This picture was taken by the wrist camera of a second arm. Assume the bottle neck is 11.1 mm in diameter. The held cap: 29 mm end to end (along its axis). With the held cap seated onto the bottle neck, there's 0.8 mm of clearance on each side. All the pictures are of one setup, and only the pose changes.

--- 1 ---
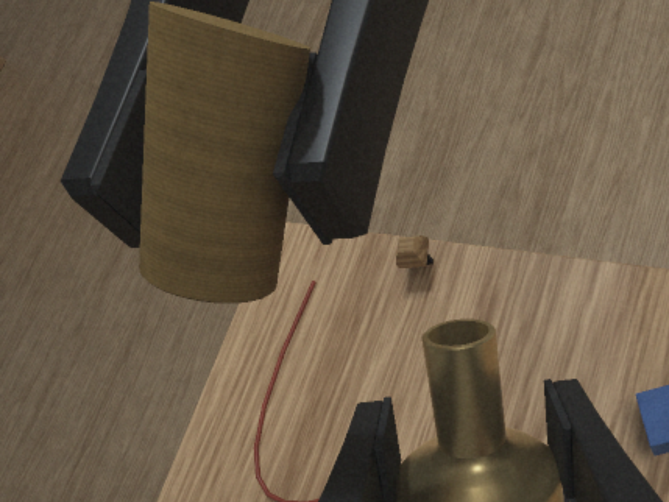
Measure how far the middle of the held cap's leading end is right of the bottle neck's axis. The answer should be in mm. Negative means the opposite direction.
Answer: -31
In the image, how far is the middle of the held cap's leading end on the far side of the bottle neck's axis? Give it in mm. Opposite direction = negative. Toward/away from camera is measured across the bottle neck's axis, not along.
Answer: -1
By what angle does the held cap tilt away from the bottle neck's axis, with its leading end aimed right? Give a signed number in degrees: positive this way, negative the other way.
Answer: -20
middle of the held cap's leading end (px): (210, 277)

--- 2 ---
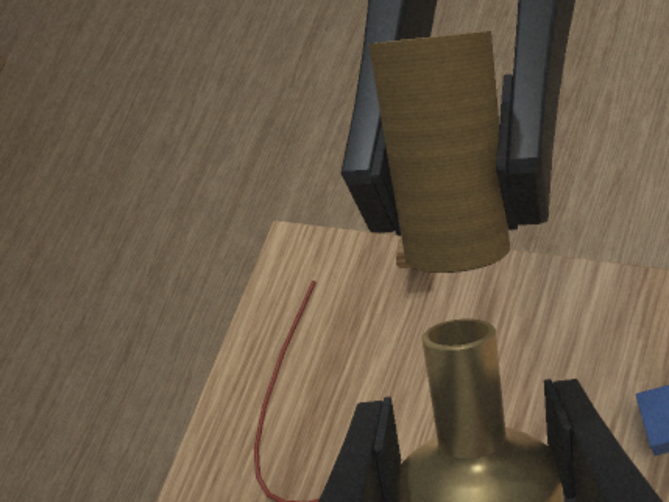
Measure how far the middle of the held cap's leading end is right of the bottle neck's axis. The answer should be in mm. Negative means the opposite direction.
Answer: 1
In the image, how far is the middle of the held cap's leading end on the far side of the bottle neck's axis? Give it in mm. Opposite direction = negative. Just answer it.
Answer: 6
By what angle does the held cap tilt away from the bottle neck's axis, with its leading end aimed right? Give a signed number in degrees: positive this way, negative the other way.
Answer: 0
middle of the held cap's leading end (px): (457, 254)
